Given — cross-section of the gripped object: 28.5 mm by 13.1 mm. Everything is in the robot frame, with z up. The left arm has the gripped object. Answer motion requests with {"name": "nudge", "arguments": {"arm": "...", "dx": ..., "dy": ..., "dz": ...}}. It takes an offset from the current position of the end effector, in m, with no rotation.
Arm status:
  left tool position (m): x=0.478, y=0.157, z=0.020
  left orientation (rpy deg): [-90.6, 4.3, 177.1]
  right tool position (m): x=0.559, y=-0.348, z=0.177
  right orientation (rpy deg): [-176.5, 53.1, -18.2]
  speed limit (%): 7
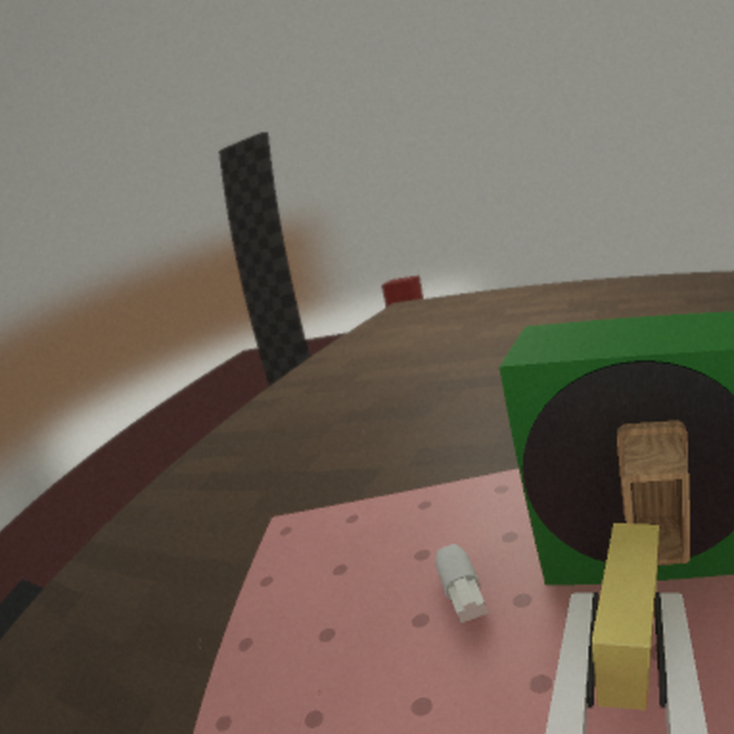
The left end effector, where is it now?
x=0.478, y=0.157, z=0.020
